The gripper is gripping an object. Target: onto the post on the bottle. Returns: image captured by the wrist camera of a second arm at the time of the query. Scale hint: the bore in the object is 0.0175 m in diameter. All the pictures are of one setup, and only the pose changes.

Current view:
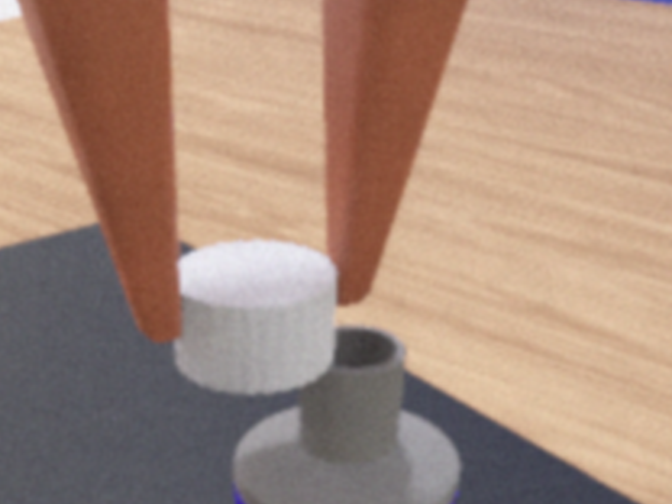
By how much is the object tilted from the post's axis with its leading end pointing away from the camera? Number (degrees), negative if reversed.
0.0

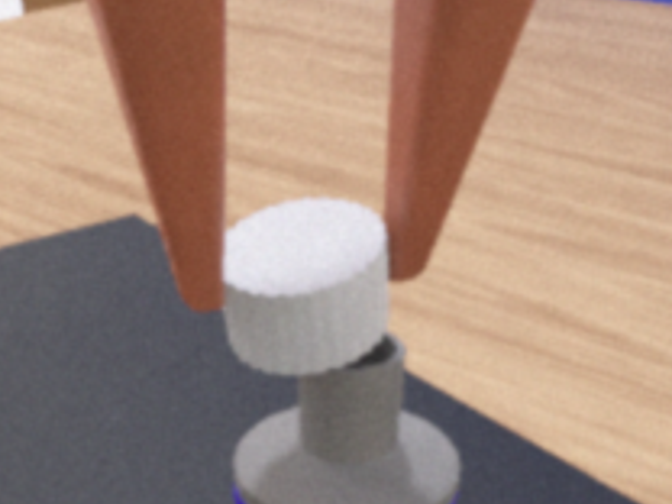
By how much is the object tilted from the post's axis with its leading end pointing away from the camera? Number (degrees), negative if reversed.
9.3

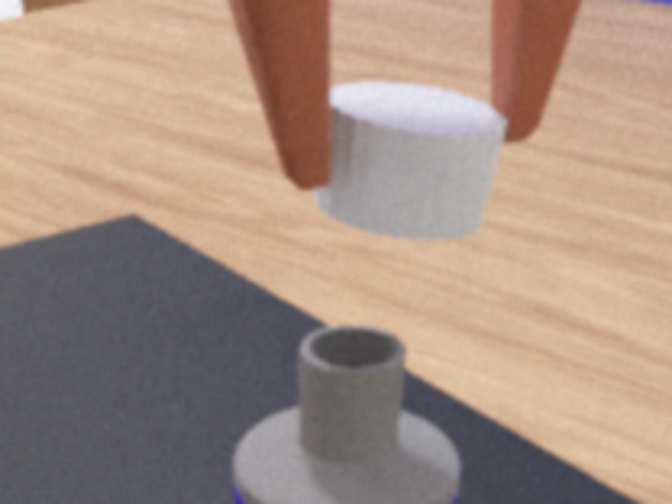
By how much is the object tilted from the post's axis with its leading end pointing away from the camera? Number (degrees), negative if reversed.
-1.4

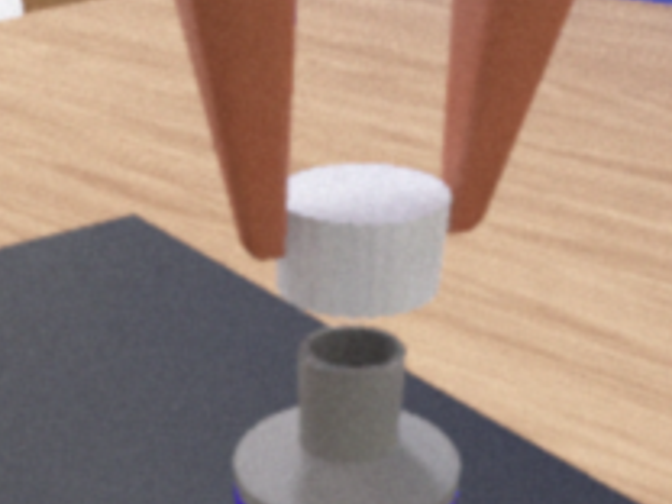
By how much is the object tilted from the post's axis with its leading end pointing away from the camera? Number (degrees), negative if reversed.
0.0

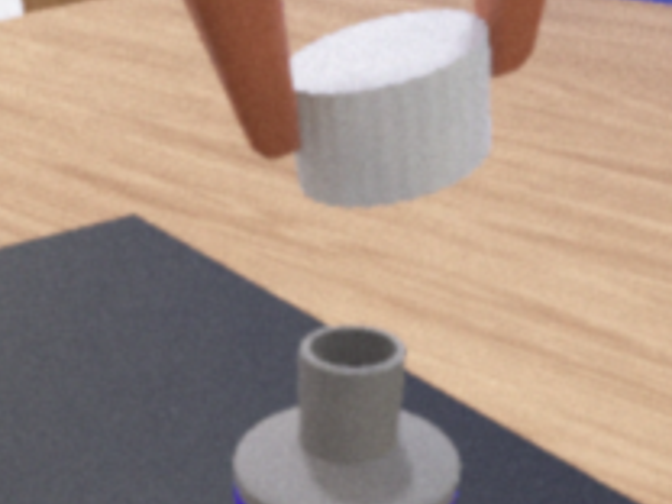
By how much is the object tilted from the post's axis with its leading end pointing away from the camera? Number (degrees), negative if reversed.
4.6

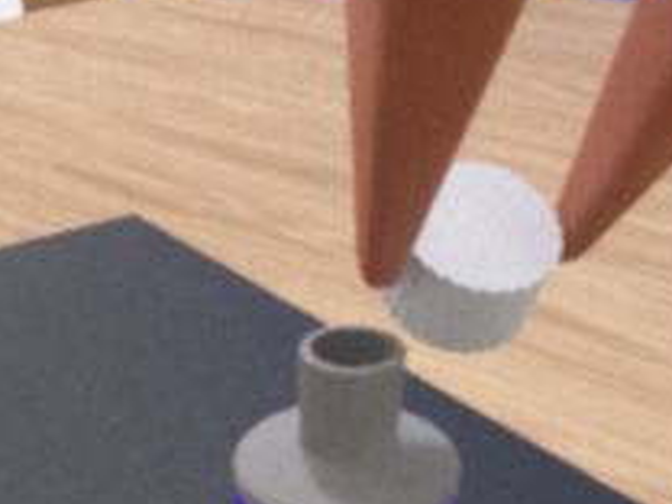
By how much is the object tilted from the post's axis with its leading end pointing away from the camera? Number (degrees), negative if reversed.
22.2

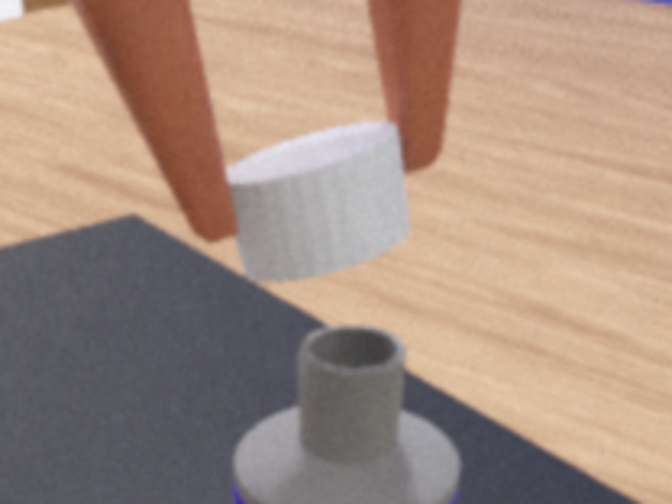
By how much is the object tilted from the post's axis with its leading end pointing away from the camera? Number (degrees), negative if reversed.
-5.4
